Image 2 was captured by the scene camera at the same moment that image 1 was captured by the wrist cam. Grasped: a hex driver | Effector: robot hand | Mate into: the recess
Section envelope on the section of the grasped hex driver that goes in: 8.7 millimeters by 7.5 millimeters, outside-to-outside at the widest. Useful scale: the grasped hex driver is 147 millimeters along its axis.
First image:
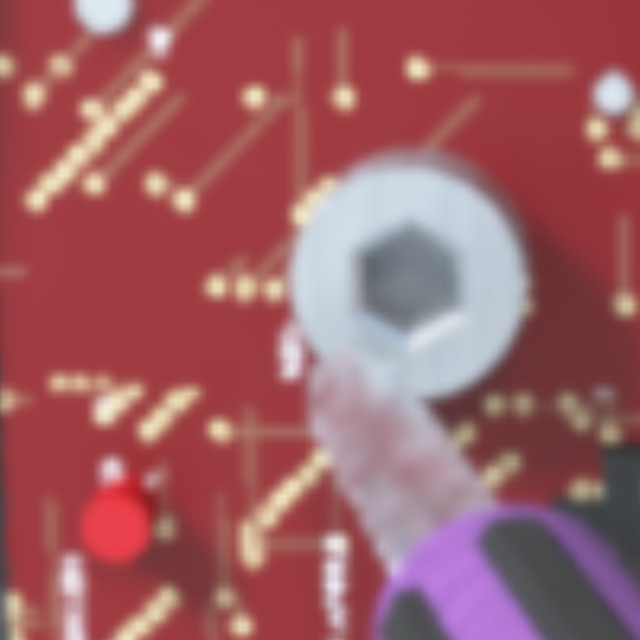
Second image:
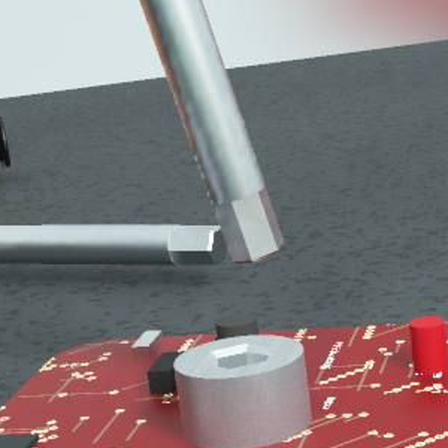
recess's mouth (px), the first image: (407, 284)
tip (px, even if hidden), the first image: (352, 395)
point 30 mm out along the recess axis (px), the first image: (377, 352)
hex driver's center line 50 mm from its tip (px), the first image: (430, 516)
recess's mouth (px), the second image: (238, 355)
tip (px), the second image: (259, 254)
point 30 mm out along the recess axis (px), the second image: (213, 163)
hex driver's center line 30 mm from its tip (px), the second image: (194, 68)
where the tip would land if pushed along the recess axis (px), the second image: (270, 340)
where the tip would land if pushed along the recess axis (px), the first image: (367, 361)

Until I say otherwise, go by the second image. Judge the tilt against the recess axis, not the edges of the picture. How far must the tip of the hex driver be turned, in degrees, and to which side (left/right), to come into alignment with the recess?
12 degrees, left

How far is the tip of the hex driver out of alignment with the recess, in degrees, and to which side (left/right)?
12 degrees, right

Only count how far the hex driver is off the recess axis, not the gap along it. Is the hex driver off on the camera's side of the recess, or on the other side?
the other side

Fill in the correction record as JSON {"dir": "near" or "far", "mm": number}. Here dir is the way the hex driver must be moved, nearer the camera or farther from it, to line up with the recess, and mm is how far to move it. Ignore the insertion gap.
{"dir": "near", "mm": 5.6}
